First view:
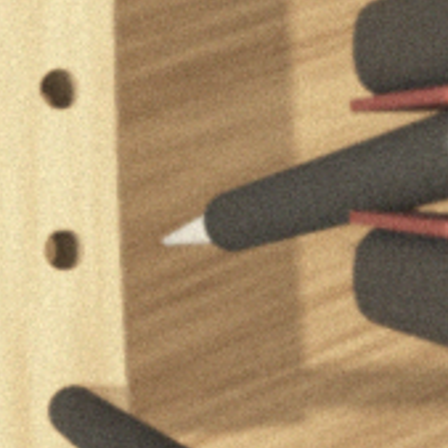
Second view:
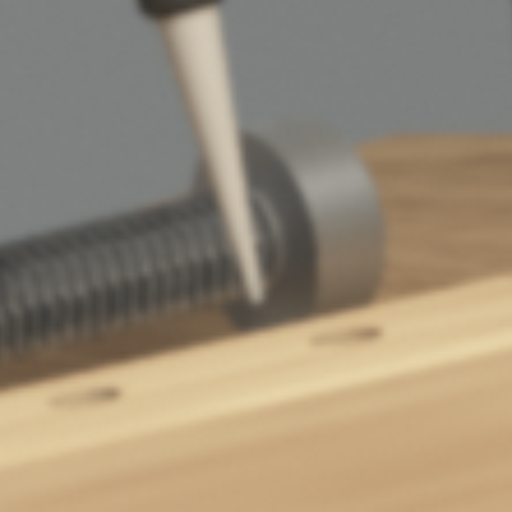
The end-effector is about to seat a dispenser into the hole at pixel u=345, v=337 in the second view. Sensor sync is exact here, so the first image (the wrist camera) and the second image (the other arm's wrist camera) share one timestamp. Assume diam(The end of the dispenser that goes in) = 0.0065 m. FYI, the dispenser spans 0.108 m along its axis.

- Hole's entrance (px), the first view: (64, 249)
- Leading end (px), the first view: (166, 241)
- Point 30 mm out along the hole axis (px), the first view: (96, 250)
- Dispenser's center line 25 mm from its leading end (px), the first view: (213, 227)
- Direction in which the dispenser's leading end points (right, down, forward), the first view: [-0.47, 0.15, 0.87]
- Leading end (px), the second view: (256, 300)
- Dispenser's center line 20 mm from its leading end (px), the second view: (213, 122)
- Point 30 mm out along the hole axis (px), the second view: (308, 46)
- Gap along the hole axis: 1.6 mm
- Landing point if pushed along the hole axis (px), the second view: (258, 314)
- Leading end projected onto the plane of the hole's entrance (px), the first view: (164, 241)
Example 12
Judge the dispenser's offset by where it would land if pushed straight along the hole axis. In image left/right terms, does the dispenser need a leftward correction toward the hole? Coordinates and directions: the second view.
No
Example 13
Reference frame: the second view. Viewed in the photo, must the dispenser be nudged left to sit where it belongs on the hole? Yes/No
No
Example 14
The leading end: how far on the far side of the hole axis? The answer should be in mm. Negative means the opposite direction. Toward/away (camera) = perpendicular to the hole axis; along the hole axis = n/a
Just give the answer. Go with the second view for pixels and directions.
16.6
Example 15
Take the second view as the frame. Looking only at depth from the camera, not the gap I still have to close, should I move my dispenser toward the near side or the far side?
Toward the near side.
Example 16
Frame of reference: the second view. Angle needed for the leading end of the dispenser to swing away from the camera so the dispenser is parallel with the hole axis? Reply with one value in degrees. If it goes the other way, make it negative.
1
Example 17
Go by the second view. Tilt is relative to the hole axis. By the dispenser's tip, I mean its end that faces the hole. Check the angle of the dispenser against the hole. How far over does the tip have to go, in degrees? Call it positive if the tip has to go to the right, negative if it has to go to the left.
-6°
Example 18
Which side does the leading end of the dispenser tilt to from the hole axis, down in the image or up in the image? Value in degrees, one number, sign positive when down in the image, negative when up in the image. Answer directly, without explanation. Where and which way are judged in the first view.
5
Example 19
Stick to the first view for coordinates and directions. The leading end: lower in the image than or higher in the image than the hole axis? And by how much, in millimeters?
1.7 mm higher
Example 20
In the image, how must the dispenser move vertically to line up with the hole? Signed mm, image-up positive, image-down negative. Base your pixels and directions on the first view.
-1.7 mm
